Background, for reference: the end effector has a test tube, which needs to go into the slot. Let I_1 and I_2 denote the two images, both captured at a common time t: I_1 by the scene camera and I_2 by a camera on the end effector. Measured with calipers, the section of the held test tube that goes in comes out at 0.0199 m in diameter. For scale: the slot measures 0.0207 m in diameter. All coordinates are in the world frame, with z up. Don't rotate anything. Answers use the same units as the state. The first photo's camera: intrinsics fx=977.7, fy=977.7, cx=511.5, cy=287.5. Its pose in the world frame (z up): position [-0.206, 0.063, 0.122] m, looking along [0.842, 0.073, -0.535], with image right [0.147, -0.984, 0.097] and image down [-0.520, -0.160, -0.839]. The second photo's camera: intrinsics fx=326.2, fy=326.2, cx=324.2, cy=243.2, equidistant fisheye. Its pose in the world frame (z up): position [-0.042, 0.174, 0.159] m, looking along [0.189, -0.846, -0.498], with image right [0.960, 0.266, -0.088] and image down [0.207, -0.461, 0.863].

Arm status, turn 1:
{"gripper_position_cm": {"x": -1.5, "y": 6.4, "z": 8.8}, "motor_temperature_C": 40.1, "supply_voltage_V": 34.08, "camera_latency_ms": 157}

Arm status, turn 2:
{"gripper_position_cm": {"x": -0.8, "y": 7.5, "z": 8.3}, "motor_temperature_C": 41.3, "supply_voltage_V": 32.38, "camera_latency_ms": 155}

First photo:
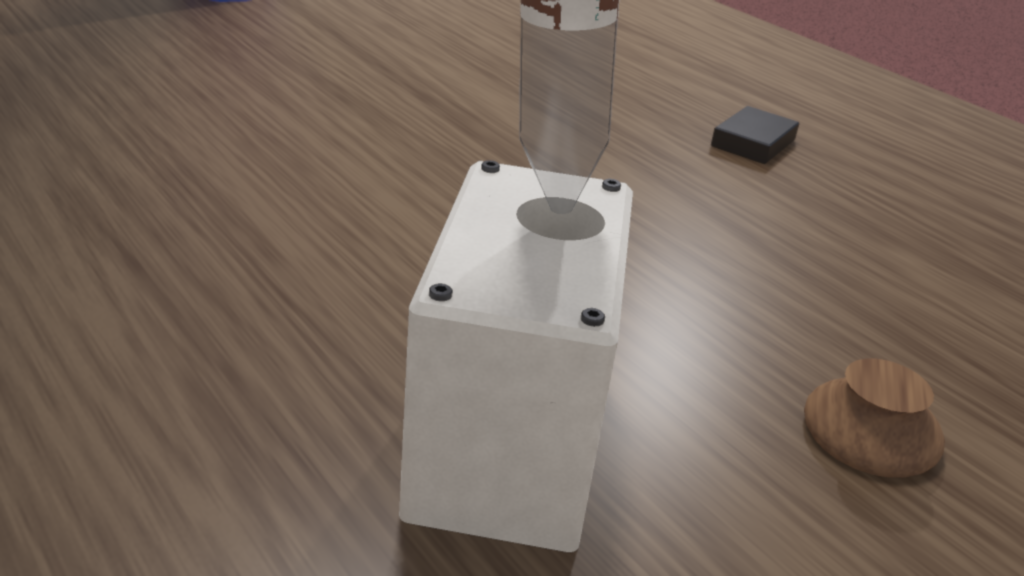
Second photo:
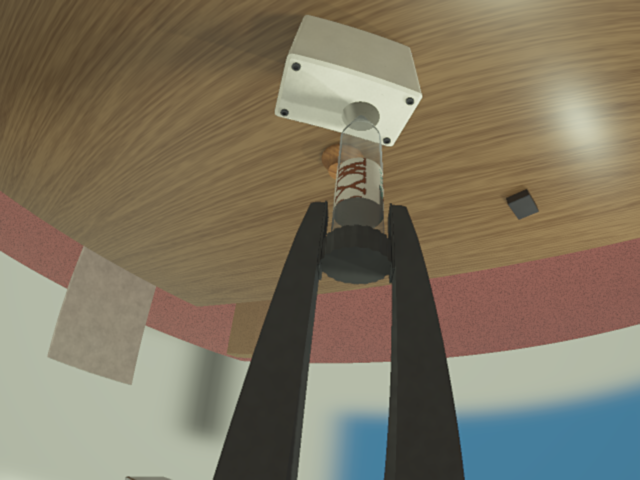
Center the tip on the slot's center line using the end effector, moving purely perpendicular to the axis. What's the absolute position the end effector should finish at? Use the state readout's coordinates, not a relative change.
{"x": -0.8, "y": 7.5, "z": 8.3}

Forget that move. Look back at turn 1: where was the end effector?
{"x": -1.5, "y": 6.4, "z": 8.8}

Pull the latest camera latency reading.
155 ms

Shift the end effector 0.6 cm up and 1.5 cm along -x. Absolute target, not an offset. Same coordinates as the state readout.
{"x": -2.3, "y": 7.5, "z": 8.9}
